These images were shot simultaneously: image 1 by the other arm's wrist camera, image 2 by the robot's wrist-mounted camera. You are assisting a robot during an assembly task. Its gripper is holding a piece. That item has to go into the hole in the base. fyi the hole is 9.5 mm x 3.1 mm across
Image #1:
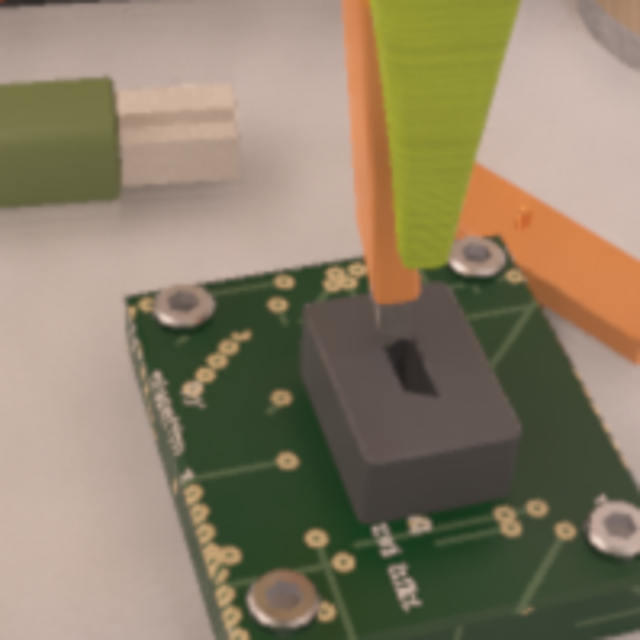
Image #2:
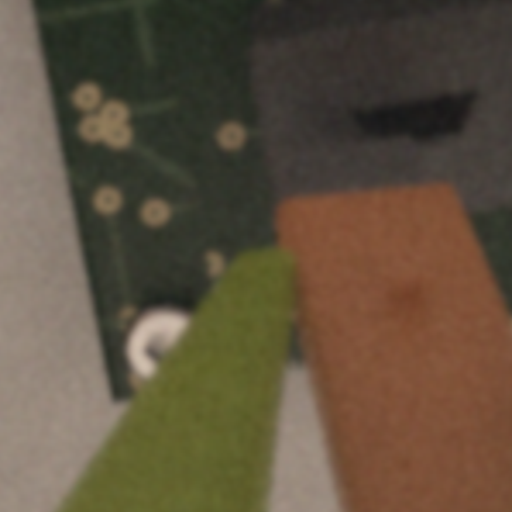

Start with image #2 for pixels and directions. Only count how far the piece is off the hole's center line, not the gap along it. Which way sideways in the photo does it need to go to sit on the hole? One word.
right
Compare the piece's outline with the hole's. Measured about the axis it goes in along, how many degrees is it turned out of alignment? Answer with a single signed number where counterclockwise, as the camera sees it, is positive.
-8 degrees
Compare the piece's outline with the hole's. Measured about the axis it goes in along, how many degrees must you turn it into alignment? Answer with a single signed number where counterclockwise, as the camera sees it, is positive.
+8 degrees
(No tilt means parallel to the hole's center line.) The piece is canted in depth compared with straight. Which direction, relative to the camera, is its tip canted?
Toward the camera
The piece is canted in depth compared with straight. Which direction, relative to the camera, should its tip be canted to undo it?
Away from the camera
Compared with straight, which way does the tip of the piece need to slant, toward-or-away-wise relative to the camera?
Away from the camera
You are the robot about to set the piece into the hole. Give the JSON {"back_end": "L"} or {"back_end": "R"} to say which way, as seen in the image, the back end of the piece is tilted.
{"back_end": "R"}
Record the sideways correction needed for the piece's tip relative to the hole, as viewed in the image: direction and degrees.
Right, 5°
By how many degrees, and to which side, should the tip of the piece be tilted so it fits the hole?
5° to the right
